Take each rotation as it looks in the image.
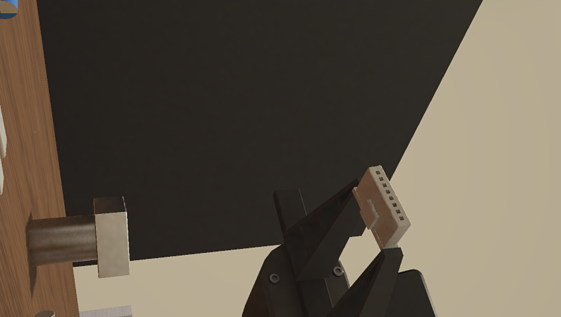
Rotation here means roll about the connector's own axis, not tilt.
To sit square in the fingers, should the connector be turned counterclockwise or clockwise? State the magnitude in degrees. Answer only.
7 degrees clockwise
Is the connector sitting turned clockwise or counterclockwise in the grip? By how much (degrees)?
7 degrees counterclockwise
